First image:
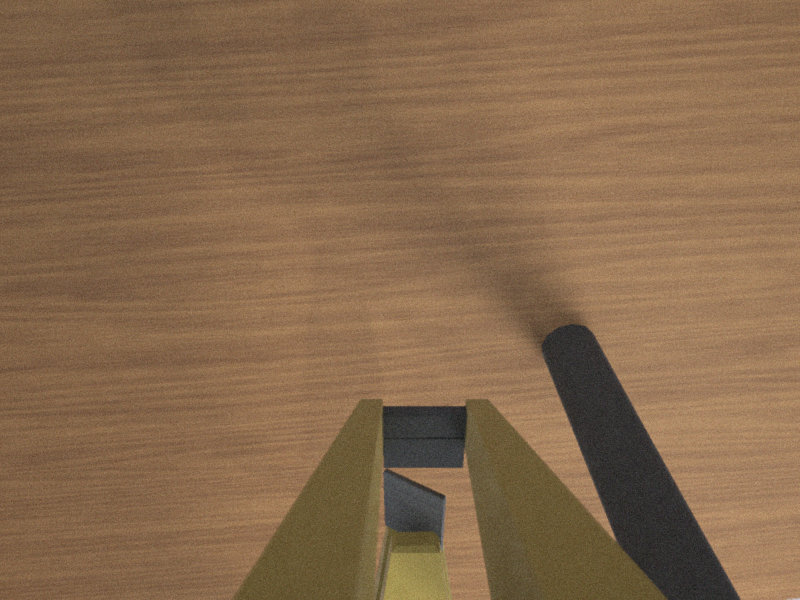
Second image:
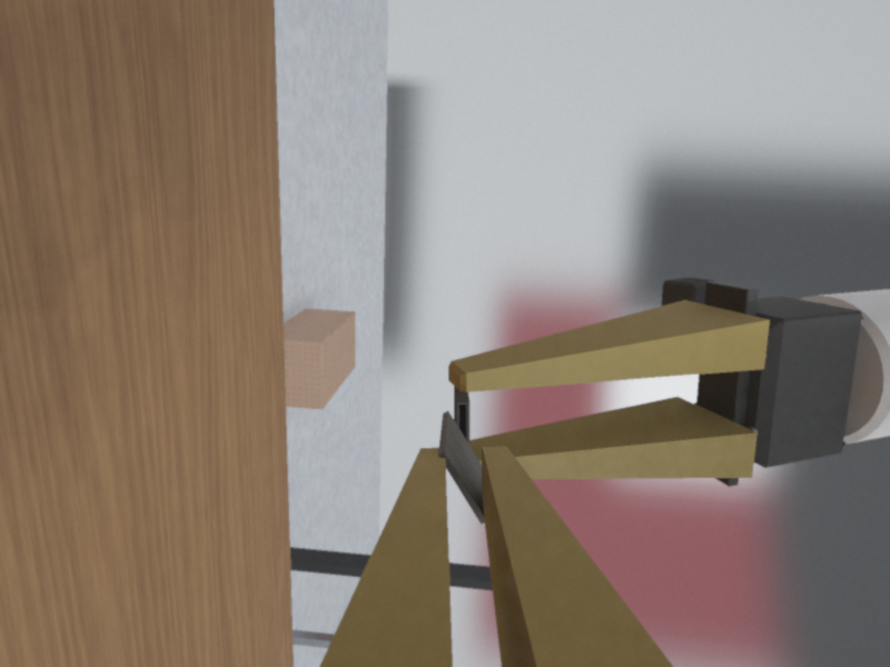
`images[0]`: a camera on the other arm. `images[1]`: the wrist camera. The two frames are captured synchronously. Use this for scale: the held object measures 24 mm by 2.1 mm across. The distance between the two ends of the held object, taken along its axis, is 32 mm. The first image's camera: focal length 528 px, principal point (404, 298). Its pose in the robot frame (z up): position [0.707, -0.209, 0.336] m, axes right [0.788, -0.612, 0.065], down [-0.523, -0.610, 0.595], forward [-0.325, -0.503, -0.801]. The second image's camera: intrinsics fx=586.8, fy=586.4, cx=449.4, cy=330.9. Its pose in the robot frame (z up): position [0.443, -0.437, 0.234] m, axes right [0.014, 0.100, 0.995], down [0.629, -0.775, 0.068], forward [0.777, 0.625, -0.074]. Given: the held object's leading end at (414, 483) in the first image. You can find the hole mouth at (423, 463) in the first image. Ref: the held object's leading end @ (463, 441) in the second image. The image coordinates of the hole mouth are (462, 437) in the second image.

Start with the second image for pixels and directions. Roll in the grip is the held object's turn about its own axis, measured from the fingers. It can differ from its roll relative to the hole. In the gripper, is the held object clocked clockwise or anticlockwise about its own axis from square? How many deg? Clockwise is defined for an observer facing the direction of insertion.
29° anticlockwise
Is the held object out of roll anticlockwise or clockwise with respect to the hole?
Anticlockwise
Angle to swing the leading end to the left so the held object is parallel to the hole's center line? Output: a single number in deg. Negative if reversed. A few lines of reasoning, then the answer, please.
Leading end at (463, 441)
30 mm back along its center line: (463, 485)
If it were straight, that would be at (468, 485)
The difference has a component of 5.1 px to the left
At about 3.58 px/mm, that's 5.1 / 3.58 = 1.4 mm
Its rear end leans asin(1.4 / 30) = 3° that way, so its leading end points to the right
Final answer: 3
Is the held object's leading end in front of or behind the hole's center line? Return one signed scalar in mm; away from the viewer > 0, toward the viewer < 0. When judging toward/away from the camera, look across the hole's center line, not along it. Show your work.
The second image: leading end at (463, 441), hole at (462, 437)
The first image: leading end at (414, 483), hole at (423, 463)
Let g be the gap along the axis, d the offset away from the second image's camera, and s the offset to the right in the second image
s ≈ 0.1 mm
In the second image it looks 1.3 mm out along the axis: 0.4 g + 0.92 d = 1.3
In the first image it looks 6.9 mm out along the axis: 0.67 g + 0.03 d + 0.74 s = 6.9
Solving: g = 10.3 mm, d = -3.1 mm
Final answer: -3.1
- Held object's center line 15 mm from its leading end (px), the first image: (413, 509)
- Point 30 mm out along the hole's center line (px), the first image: (421, 520)
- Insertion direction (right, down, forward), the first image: [0.00, -0.86, -0.51]
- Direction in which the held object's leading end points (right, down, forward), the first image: [0.00, -0.84, -0.55]
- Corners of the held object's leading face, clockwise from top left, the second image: (442, 413), (448, 410), (484, 469), (478, 472)
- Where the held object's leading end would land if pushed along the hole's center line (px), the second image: (462, 429)
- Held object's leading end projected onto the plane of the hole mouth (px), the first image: (414, 462)
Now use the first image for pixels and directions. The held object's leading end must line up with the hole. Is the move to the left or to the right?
Right
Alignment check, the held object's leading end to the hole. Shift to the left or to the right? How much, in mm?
3.0 mm right
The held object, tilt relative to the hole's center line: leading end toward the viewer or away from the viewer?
Toward
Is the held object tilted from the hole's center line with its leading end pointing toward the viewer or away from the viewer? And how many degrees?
3° toward
